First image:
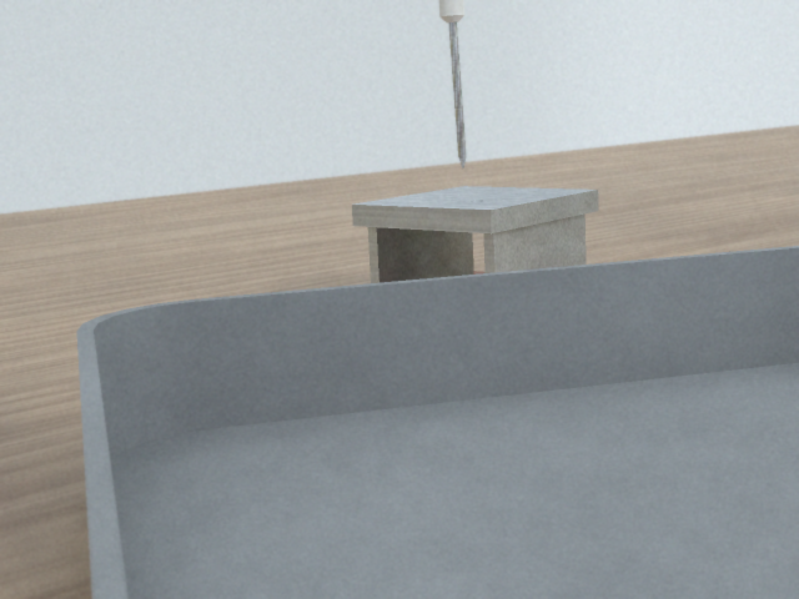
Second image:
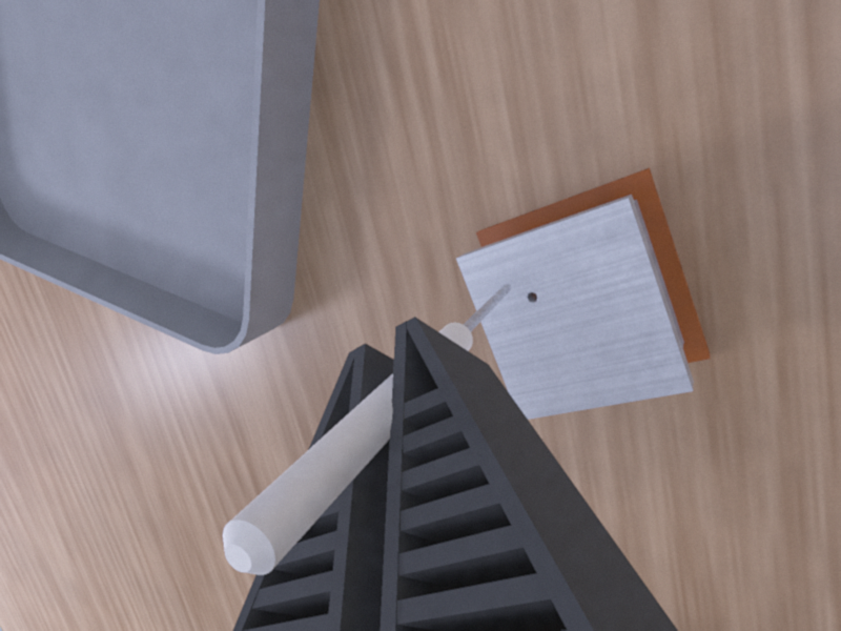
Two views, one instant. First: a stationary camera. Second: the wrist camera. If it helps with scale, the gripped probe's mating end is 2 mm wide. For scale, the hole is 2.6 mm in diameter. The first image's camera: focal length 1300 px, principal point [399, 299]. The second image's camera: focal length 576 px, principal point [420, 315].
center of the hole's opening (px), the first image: [477, 201]
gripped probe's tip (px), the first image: [463, 168]
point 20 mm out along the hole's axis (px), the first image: [474, 121]
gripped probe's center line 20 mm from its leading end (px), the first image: [457, 86]
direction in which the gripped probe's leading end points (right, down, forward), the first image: [0.08, 0.99, 0.15]
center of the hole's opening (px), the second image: [532, 297]
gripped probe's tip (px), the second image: [510, 284]
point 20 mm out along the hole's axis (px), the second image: [508, 324]
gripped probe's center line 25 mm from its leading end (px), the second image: [477, 317]
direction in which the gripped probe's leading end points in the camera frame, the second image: [0.40, -0.31, 0.87]
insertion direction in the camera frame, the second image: [0.43, -0.32, 0.85]
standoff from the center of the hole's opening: 9 mm
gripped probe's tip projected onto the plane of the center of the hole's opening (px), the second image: [520, 275]
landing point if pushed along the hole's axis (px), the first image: [464, 203]
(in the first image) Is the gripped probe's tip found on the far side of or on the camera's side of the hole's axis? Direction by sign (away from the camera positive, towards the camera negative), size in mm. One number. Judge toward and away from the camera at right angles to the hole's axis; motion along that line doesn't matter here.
-5
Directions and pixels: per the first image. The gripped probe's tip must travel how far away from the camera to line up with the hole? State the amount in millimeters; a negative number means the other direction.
5
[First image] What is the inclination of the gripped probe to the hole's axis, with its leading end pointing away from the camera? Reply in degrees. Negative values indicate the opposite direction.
-1
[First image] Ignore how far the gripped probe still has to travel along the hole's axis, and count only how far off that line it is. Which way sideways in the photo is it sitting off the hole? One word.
left
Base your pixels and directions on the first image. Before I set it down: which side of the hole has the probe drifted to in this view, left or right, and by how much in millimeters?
Left, 3 millimeters
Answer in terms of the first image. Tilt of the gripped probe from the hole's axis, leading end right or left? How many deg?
2° right
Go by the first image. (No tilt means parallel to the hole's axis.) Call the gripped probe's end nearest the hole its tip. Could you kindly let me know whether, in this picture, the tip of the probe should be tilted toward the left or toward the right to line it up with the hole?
The tip should be tilted toward the left.
